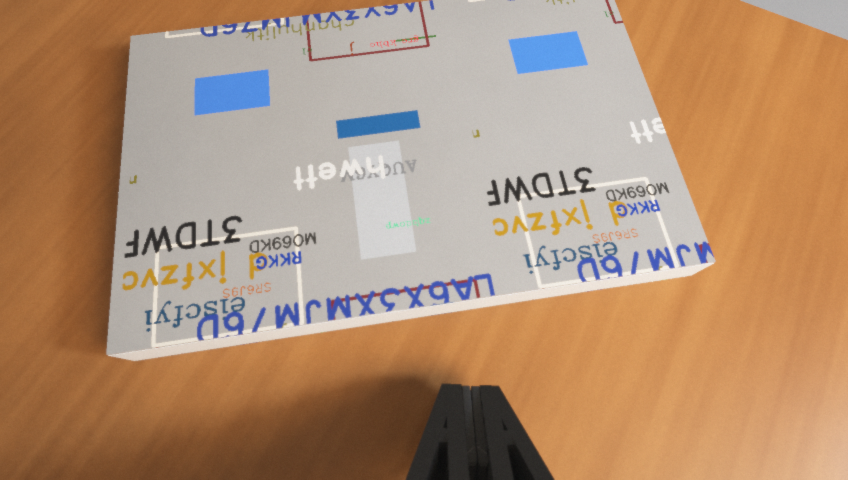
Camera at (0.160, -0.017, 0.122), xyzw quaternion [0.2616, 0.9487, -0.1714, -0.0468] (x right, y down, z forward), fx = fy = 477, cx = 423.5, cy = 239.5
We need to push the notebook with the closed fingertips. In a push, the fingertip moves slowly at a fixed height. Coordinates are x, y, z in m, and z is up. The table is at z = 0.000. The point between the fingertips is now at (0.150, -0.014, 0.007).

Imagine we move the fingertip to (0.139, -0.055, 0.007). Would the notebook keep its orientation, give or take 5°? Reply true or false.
true

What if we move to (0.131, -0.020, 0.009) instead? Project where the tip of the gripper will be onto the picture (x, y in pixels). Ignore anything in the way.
(525, 339)
